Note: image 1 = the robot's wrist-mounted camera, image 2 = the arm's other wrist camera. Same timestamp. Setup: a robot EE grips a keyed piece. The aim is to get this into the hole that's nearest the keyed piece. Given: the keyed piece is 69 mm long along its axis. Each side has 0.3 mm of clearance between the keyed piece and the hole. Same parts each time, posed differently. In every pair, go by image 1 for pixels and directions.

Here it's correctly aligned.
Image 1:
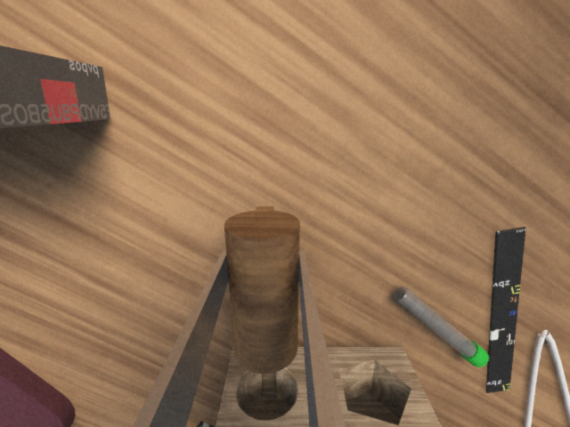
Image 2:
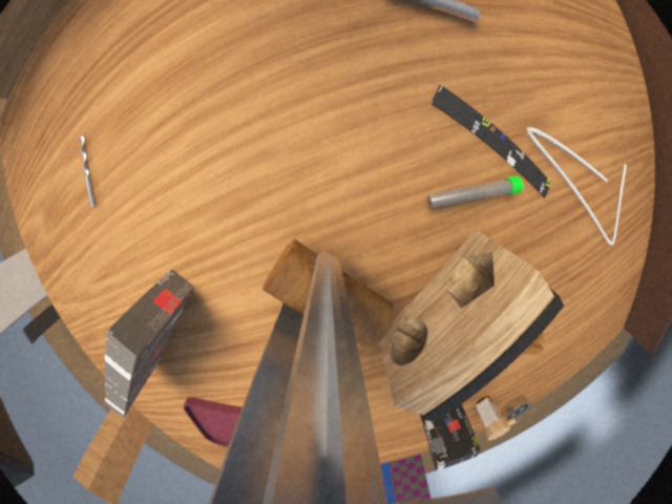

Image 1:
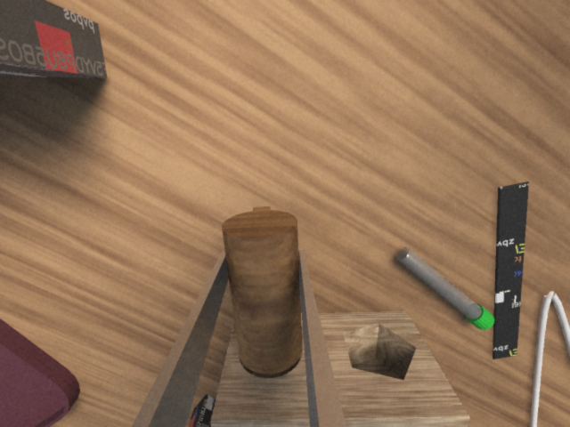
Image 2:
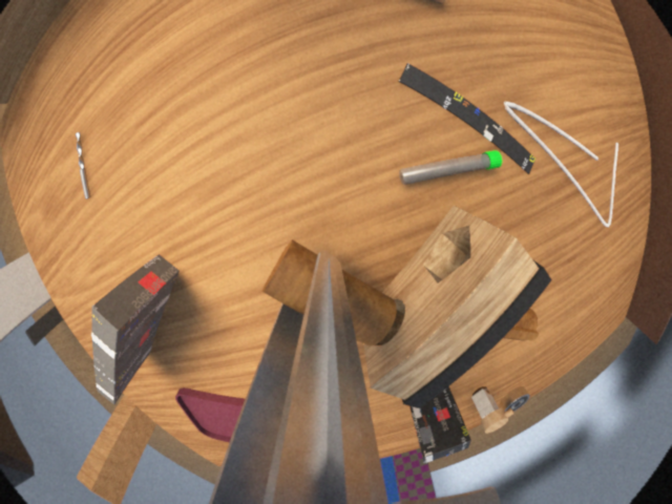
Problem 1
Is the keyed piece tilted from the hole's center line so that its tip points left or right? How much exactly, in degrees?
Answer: 1.6 degrees right

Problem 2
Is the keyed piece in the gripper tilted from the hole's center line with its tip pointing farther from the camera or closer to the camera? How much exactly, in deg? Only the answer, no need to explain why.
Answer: 0.3 degrees closer

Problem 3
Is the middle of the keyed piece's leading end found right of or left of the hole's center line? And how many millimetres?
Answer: 0.3 mm right
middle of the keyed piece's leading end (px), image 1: [270, 346]
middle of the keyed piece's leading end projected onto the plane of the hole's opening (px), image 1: [271, 360]
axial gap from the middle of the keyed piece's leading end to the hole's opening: 9.0 mm

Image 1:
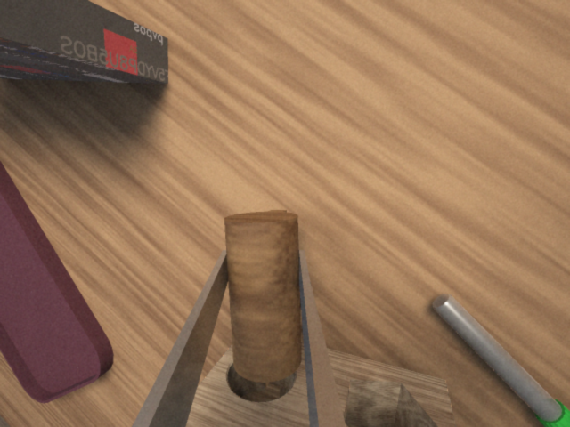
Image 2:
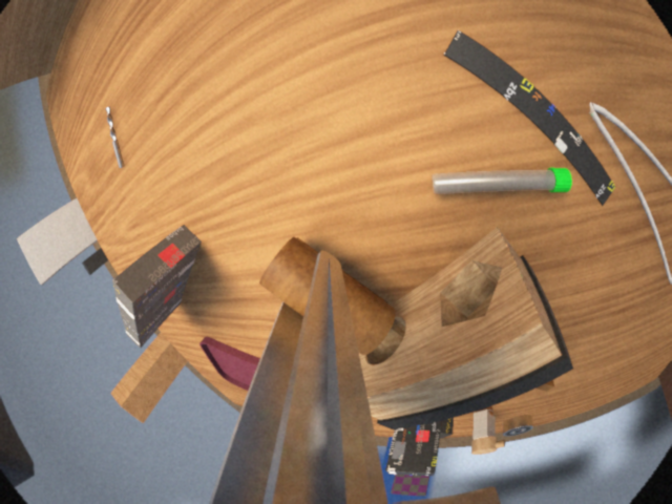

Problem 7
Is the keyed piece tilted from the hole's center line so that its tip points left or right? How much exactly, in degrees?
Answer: 3.9 degrees right

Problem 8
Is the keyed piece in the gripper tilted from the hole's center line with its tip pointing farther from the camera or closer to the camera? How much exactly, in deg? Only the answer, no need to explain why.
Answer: 5.7 degrees closer

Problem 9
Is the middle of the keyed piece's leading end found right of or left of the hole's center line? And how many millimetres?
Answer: 2.7 mm right
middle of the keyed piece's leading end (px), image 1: [267, 358]
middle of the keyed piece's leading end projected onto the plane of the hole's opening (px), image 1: [267, 374]
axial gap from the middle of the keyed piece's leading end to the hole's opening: 9.5 mm

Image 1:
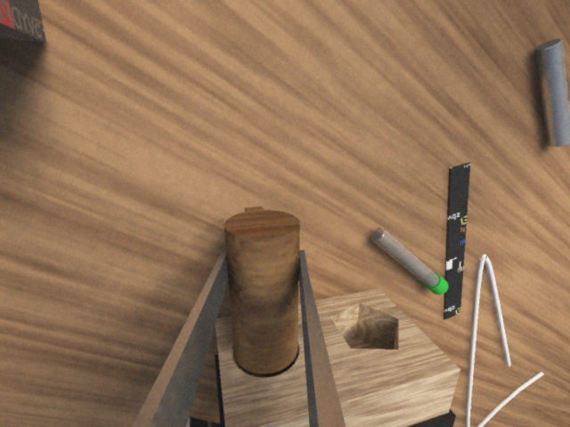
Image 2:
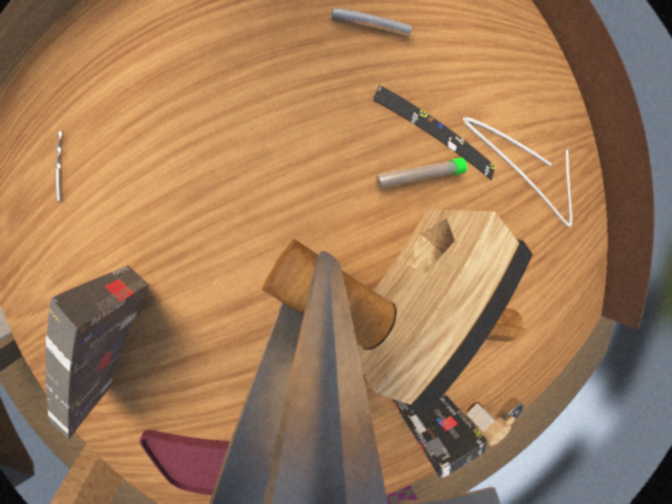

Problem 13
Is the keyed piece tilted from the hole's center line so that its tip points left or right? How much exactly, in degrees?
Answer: 0.0 degrees

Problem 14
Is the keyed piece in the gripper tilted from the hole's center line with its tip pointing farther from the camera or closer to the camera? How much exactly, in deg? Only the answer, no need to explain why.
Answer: 0.0 degrees

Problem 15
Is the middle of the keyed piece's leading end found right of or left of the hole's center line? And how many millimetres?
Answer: 0.0 mm
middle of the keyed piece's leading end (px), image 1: [265, 346]
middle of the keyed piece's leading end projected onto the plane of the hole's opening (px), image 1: [266, 347]
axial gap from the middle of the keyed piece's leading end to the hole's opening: 0.8 mm

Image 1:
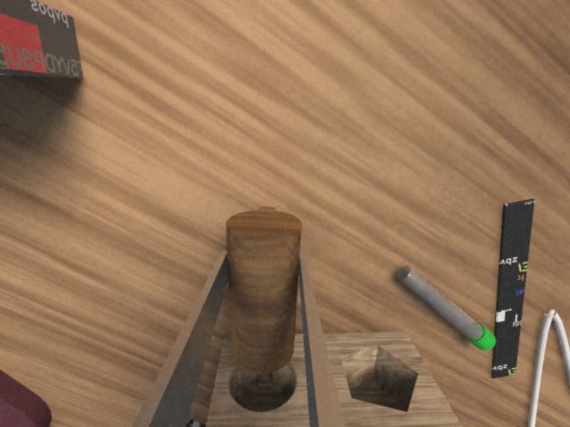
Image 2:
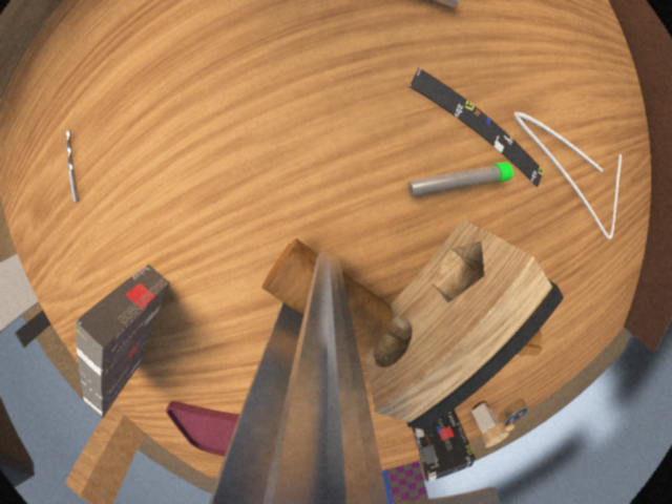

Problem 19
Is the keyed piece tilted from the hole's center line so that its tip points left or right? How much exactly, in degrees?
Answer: 2.2 degrees left

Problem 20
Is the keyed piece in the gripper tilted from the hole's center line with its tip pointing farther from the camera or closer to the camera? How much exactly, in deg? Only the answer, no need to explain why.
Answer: 0.3 degrees farther
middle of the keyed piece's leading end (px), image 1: [262, 346]
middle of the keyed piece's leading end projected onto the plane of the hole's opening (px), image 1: [263, 365]
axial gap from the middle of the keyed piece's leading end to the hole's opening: 12.3 mm
